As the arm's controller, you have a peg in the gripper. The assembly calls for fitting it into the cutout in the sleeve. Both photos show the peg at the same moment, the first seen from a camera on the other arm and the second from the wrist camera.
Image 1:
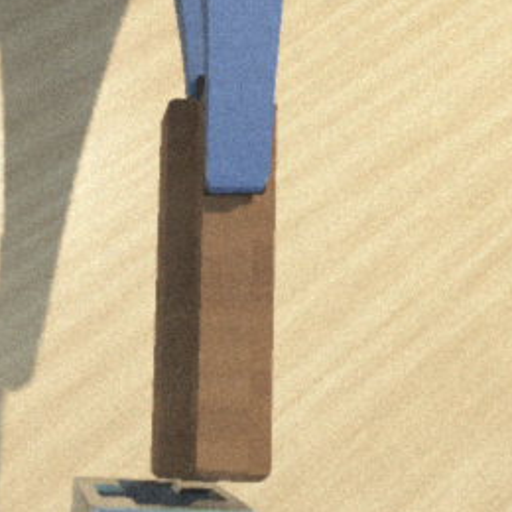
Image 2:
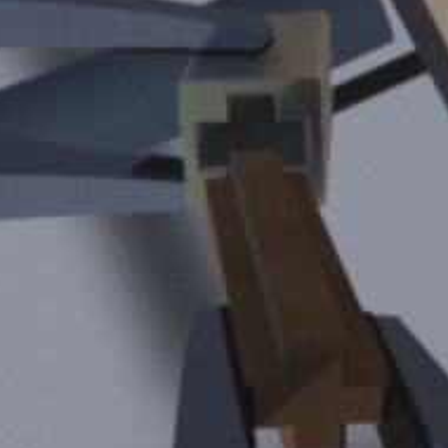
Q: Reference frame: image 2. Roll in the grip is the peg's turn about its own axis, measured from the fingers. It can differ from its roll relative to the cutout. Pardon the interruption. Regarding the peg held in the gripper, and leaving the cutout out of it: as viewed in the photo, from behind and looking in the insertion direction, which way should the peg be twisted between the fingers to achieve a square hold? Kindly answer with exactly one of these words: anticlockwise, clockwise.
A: clockwise

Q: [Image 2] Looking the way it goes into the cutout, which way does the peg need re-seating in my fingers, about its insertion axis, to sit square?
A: Clockwise

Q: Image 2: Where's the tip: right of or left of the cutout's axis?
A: right

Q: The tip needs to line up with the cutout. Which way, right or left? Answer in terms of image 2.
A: left

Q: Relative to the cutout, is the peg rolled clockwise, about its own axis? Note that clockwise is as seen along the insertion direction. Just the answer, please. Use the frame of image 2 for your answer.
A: yes

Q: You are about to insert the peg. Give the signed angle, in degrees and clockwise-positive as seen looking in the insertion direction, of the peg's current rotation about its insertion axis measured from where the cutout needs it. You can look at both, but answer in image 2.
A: +3°

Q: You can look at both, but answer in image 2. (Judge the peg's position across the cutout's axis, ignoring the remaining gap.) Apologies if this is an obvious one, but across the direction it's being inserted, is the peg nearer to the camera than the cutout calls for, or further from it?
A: further

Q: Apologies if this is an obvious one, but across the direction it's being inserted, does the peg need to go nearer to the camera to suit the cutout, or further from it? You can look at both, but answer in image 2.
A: nearer

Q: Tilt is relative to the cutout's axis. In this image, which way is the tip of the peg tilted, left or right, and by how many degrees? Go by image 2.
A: Left, 12 degrees

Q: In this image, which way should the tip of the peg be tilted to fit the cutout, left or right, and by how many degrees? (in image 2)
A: Right, 12 degrees
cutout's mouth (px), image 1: (157, 492)
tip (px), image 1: (208, 480)
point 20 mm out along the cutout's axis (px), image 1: (164, 379)
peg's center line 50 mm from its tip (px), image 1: (215, 206)
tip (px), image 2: (252, 192)
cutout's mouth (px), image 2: (252, 145)
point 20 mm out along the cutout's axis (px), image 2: (241, 188)
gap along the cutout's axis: 3 mm
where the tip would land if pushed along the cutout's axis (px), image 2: (253, 187)
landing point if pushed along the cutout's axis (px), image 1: (207, 494)
